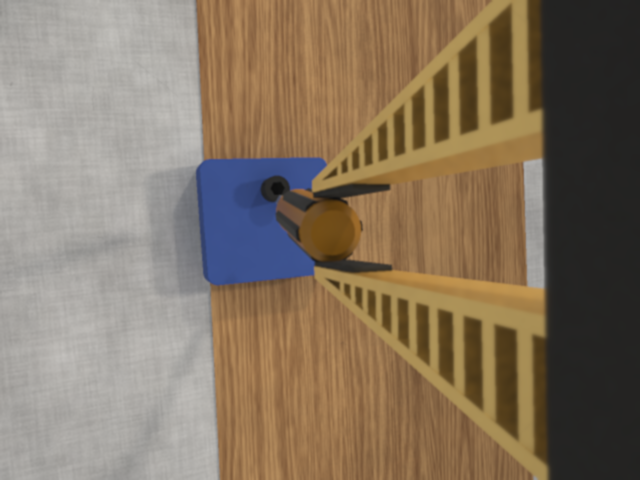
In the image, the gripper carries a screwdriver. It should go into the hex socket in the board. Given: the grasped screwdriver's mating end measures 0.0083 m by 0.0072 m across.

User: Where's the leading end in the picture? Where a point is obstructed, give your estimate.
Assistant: [282, 202]
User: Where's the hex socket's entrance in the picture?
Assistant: [277, 188]
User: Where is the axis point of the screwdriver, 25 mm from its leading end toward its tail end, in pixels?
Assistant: [289, 206]
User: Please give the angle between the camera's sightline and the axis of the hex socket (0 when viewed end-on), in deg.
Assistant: 17
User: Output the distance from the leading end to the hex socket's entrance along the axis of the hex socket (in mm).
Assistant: 21
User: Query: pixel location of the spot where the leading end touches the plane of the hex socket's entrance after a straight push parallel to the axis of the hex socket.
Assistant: [272, 204]
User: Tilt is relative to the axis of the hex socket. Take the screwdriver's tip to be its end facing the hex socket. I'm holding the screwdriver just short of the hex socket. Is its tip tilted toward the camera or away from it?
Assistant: Away from the camera.
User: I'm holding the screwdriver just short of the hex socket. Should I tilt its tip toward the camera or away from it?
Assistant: Toward the camera.
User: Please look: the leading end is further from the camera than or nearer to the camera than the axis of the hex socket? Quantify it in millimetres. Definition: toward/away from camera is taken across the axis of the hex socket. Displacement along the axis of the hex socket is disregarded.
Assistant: 5 mm nearer
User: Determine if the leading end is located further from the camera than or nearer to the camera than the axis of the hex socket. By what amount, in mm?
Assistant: 5 mm nearer
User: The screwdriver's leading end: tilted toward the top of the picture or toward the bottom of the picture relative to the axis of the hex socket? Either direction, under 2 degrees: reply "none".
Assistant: up
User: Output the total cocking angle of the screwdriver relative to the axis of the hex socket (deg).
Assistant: 12
